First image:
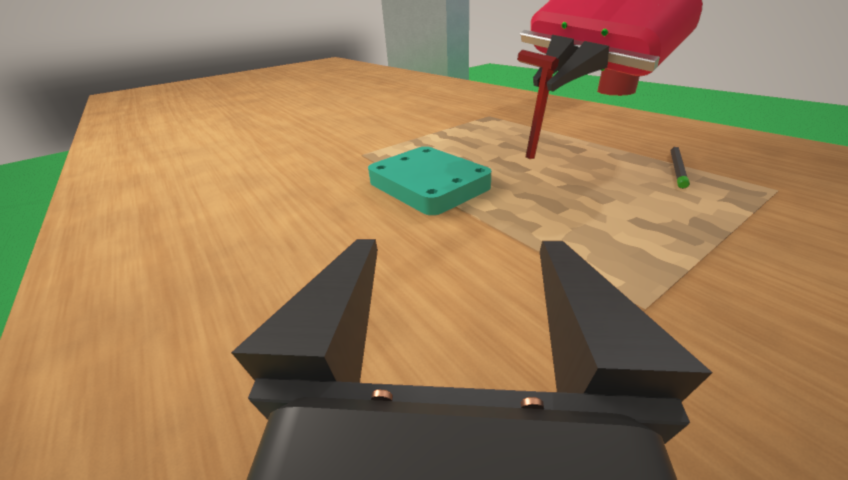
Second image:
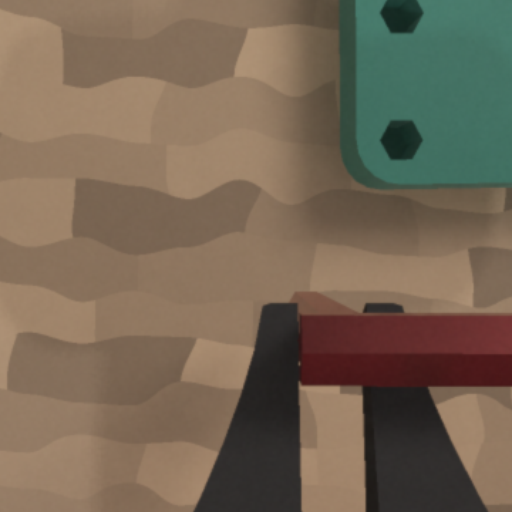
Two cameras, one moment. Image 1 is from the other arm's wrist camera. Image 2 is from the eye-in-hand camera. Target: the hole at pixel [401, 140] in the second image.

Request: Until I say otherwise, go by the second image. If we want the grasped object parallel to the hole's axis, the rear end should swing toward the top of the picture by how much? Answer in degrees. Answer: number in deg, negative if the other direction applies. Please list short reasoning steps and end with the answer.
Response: Tip at (305,309)
50 mm back along its center line: (322,328)
If it were straight, that would be at (362,338)
The difference has a component of 9.4 px toward the top of the picture
At about 6.4 px/mm, that's 9.4 / 6.4 = 1.5 mm
Its rear end leans asin(1.5 / 50) = 2° that way, so its tip points toward the bottom of the picture
=> -2

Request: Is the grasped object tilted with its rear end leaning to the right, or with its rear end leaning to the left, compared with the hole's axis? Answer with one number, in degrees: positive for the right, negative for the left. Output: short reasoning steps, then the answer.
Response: Tip at (305,309)
50 mm back along its center line: (322,328)
If it were straight, that would be at (362,338)
The difference has a component of 39.4 px to the left
At about 6.34 px/mm, that's 39.4 / 6.34 = 6.2 mm
Its rear end leans asin(6.2 / 50) = 7° that way, so its tip points to the right
=> -7

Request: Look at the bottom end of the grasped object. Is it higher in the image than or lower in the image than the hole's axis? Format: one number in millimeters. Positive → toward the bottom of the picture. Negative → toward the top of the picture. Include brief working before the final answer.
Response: Tip at (305,309), hole at (401,140)
Gap along the axis ≈ 7.0 mm
Pushed straight in, it lands at (300,307)
Its miss has a component of 167.3 px toward the bottom of the picture
Scale that way ≈ 4.35 px/mm
Offset = 167.3 / 4.35 = 38.5 mm
=> 38.5

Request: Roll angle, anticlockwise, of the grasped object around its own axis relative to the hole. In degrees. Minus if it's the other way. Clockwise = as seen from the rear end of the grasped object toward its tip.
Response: -1
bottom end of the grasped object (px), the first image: (530,157)
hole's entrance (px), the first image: (479,170)
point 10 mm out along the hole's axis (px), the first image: (480,159)
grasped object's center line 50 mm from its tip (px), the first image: (541,99)
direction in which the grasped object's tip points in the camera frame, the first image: [0.01, 0.76, 0.65]
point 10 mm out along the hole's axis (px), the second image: (415,133)
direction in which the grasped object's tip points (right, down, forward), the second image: [0.04, -0.08, 1.00]
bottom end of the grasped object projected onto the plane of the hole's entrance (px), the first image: (529,164)

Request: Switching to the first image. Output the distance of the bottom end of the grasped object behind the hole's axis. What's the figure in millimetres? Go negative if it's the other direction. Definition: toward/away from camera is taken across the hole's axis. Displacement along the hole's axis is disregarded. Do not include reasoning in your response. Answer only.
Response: 14.9

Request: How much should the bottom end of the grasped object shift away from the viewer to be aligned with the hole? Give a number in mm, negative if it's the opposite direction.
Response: -14.9
